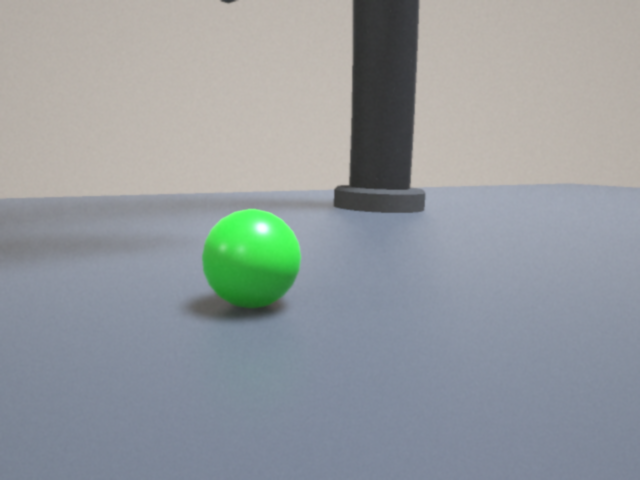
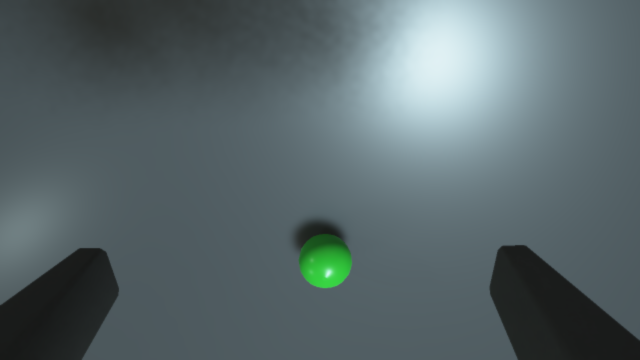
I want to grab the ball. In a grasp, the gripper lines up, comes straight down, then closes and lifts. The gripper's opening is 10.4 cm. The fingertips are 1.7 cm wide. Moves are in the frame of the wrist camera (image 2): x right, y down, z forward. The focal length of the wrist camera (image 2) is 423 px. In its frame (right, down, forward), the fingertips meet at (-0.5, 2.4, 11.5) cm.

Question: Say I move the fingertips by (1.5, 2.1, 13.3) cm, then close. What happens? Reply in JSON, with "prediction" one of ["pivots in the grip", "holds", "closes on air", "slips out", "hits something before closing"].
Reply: {"prediction": "holds"}

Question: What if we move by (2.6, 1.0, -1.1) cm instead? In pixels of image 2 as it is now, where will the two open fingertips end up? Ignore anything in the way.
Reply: (194, 318) and (617, 318)

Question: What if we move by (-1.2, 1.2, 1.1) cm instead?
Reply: (90, 303) and (437, 302)
